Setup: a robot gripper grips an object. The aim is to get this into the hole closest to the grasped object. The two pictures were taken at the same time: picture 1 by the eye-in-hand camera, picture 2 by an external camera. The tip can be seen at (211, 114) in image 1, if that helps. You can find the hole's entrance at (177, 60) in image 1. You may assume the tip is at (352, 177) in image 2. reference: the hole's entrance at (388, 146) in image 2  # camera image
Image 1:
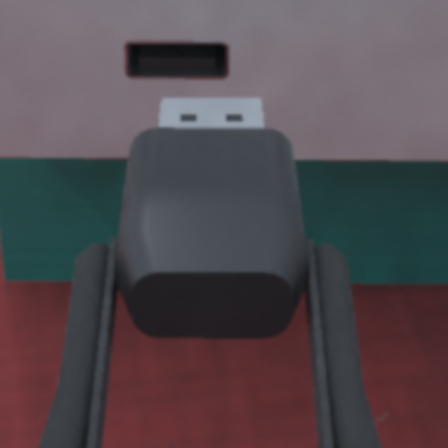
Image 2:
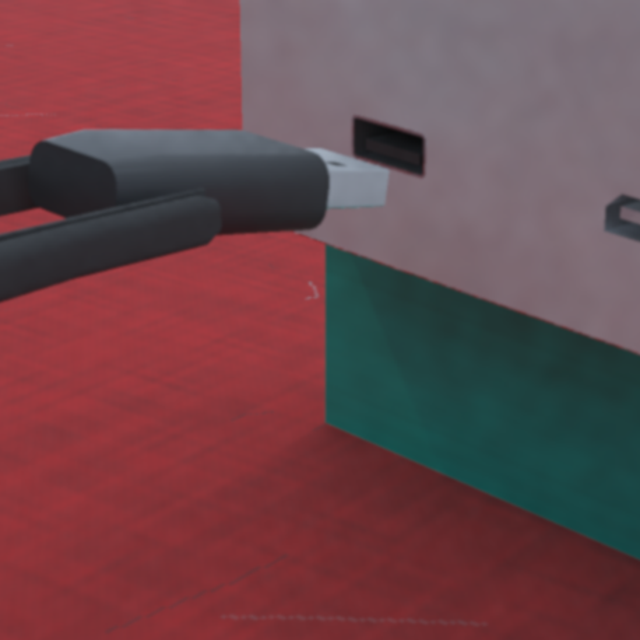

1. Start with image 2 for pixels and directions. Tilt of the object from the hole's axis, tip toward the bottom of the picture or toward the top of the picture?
down

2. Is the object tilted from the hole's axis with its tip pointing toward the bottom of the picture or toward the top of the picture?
down
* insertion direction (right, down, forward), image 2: [0.63, -0.27, 0.73]
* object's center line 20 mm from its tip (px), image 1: (211, 196)
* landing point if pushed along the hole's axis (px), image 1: (211, 68)

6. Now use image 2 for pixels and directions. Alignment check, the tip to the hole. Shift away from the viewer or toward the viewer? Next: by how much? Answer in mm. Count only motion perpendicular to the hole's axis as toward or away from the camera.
away, 4 mm

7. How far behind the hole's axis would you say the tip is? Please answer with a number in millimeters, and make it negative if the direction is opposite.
-4
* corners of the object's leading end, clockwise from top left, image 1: (160, 96), (261, 97), (260, 131), (161, 130)

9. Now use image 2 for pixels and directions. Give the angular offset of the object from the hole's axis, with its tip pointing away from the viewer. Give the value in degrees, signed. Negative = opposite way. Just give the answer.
+4
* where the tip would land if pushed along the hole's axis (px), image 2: (413, 162)
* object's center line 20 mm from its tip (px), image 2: (223, 180)
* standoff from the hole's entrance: 10 mm
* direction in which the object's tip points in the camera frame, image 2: [0.61, -0.12, 0.79]
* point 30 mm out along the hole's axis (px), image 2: (197, 189)

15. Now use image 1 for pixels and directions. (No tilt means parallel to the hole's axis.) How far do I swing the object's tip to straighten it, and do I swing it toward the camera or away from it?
9°, toward the camera

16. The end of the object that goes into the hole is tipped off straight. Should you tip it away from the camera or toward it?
toward

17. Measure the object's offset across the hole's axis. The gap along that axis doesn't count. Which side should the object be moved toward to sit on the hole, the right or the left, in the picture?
left

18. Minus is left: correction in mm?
-4 mm
